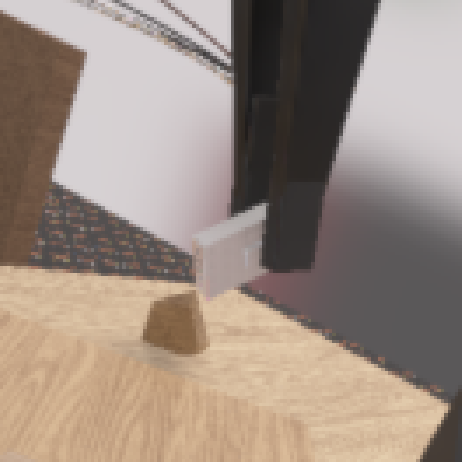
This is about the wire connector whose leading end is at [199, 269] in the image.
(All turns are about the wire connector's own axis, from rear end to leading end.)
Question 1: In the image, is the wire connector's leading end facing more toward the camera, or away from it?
toward
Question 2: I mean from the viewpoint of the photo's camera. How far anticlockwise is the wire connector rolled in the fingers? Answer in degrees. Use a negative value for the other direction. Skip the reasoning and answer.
-13
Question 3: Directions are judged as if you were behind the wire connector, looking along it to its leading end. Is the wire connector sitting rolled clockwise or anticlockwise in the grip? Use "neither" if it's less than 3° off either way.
anticlockwise
